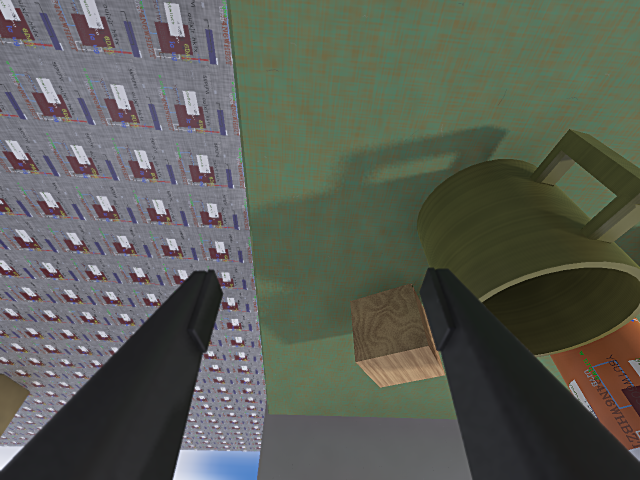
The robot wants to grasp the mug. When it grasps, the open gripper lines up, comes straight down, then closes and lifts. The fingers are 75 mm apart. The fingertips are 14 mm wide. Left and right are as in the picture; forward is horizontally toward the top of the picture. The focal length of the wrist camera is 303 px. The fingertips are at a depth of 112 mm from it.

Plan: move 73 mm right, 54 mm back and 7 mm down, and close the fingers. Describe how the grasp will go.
The fingers miss it, and close on air.

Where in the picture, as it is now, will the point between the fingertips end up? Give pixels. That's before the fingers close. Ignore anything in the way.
(464, 337)

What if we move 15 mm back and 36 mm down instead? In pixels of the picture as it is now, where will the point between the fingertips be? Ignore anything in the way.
(320, 242)

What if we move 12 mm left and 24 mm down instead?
(292, 235)

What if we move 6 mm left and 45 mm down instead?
(307, 205)

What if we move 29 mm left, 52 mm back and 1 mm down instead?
(261, 345)

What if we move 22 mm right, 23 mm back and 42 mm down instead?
(363, 244)

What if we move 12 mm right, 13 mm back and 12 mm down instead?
(349, 277)

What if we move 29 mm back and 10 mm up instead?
(320, 343)

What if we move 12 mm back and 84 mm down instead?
(320, 182)
